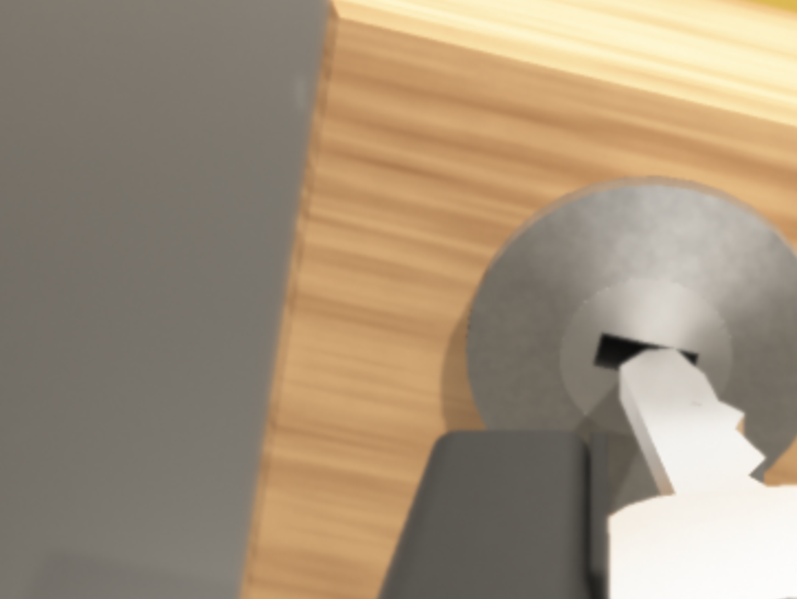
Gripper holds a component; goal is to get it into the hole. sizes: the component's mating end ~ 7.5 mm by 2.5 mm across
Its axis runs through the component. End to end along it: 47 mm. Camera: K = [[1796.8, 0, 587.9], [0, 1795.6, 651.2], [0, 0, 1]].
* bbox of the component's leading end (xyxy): [646, 348, 675, 381]
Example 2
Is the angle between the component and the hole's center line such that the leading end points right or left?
left
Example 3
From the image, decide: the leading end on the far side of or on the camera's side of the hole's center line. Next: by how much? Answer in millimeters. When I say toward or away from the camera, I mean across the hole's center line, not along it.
far side, 0.3 mm
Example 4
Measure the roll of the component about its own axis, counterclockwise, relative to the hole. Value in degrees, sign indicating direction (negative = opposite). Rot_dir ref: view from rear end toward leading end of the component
13
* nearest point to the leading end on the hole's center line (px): [645, 361]
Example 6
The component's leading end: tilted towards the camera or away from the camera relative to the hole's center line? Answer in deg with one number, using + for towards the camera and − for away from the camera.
-3
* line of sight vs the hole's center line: 26°
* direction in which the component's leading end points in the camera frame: [-0.15, -0.50, 0.85]
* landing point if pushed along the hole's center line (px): [660, 362]
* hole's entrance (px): [645, 359]
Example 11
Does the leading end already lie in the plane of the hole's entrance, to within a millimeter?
yes
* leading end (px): [660, 364]
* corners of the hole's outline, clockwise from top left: [601, 332], [699, 353], [689, 386], [592, 365]
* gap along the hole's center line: 0.4 mm
